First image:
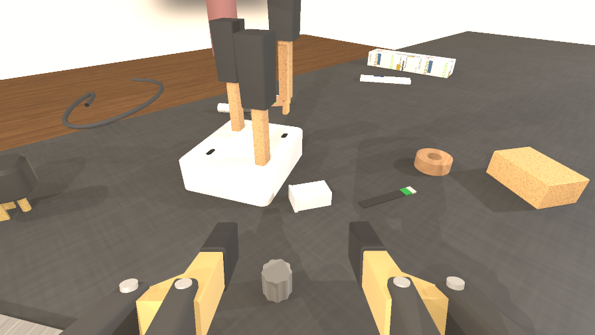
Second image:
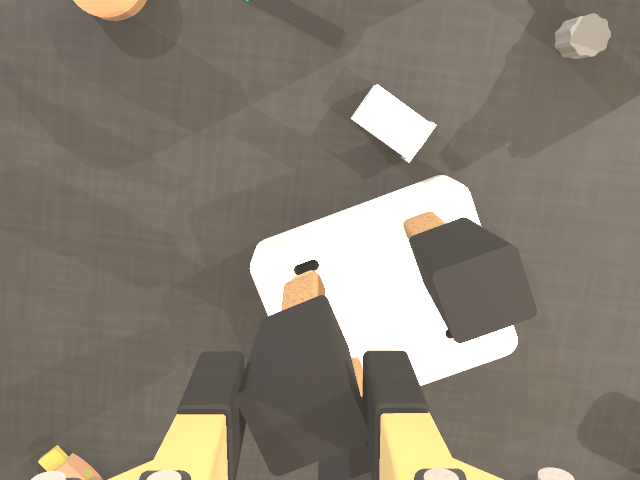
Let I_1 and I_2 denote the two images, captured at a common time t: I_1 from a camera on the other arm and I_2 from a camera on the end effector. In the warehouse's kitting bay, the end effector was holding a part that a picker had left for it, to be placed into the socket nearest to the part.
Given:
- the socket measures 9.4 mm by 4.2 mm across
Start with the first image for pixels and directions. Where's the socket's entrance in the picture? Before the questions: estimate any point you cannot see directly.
(284, 135)
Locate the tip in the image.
(286, 112)
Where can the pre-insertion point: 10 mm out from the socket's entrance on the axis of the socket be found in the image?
(284, 124)
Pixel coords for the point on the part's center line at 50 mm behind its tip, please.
(285, 46)
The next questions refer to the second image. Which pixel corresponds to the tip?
(304, 278)
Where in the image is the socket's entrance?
(306, 267)
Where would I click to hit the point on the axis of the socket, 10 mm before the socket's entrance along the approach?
(306, 274)
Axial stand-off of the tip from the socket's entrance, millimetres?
20 mm
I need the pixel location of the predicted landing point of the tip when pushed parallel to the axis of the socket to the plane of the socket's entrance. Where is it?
(304, 263)
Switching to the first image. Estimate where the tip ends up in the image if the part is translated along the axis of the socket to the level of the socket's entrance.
(286, 135)
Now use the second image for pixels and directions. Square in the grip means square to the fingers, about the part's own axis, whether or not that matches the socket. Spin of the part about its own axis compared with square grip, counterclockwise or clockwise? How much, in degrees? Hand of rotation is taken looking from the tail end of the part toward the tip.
Counterclockwise, 23 degrees
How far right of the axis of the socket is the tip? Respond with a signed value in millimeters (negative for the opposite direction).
-1
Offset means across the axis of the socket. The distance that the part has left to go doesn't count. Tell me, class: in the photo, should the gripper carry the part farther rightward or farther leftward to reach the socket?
It should carry it farther rightward.
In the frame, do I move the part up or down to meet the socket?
down
